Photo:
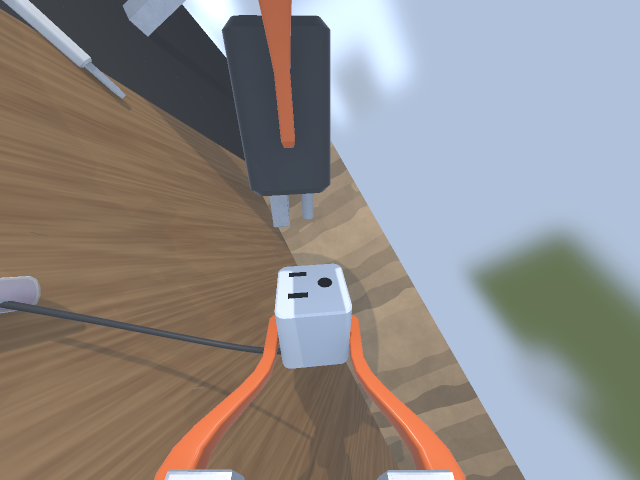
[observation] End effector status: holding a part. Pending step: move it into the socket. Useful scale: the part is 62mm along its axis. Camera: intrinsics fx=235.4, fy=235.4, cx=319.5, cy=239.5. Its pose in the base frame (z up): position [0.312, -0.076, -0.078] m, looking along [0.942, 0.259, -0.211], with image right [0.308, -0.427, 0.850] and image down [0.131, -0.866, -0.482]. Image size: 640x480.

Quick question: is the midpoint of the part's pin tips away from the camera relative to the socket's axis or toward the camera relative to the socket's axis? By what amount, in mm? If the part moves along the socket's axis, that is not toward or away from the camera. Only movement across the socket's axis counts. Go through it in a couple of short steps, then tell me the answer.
Tip at (294, 218), socket at (310, 283)
Gap along the axis ≈ 20.6 mm
Pushed straight in, it lands at (297, 258)
Its miss has a component of 25.7 px away from the camera
Scale that way ≈ 1.41 px/mm
Offset = 25.7 / 1.41 = 18.2 mm
=> away, 18.2 mm
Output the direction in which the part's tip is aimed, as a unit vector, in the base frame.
[0.60, -0.62, -0.50]
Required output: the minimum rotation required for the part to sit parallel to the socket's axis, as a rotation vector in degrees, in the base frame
[0, 0, 0]
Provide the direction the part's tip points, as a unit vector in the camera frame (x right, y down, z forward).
[0.02, 0.86, 0.51]
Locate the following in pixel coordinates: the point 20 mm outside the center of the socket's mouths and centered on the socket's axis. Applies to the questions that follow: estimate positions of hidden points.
(308, 241)
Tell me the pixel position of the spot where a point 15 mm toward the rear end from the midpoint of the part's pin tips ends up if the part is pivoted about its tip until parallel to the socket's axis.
(291, 184)
